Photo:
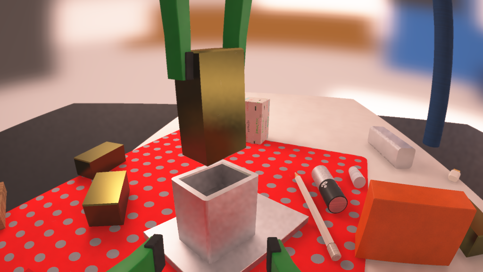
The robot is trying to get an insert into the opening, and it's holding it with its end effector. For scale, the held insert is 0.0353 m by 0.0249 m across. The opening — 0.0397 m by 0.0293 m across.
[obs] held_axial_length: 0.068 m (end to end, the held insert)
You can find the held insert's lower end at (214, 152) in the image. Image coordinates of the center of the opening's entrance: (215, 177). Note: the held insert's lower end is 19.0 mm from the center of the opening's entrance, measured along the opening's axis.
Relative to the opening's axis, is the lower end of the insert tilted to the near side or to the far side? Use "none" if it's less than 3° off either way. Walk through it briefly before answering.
If it were straight, the insert would be seen about 67° from end-on
It's seen about 65° from end-on
Its rear end leans 67 - 65 = 2° to the near side, so its lower end points to the far side
=> none

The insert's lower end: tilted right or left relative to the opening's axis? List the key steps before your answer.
Lower end at (214, 152)
50 mm back along its center line: (210, 77)
If it were straight, that would be at (214, 77)
The difference has a component of 3.9 px left
At about 1.63 px/mm, that's 3.9 / 1.63 = 2.4 mm
Its rear end leans asin(2.4 / 50) = 3° that way, so its lower end points right
=> Right

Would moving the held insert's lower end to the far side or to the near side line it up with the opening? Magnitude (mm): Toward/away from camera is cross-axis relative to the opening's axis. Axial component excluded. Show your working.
Lower end at (214, 152), opening at (215, 177)
Gap along the axis ≈ 19.0 mm
Pushed straight in, it lands at (215, 177)
Its miss has a component of 0.7 px to the near side
Scale that way ≈ 0.67 px/mm
Offset = 0.7 / 0.67 = 1.0 mm
=> Far side, 1.0 mm

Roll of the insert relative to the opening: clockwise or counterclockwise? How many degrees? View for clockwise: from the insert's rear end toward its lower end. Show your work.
Across its lower end, its midline runs from (195, 161) to (231, 145)
Matched to the opening, that would run from (195, 161) to (232, 145)
So it's rolled about 2° counterclockwise
=> Counterclockwise, 2°

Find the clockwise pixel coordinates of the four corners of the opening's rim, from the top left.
(180, 178), (221, 162), (249, 174), (206, 195)
